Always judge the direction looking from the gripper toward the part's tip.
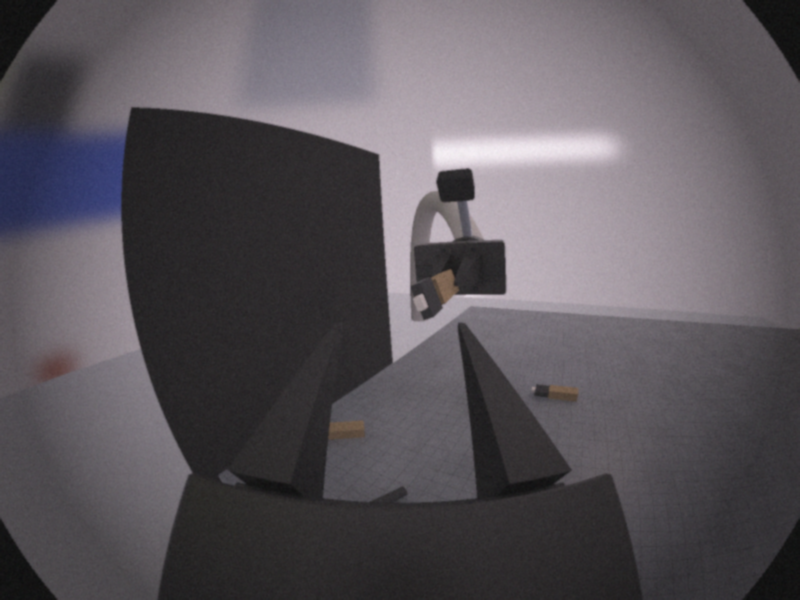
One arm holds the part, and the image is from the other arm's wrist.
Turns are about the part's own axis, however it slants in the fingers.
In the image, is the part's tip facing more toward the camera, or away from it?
toward

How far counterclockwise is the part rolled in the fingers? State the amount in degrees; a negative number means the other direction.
-19
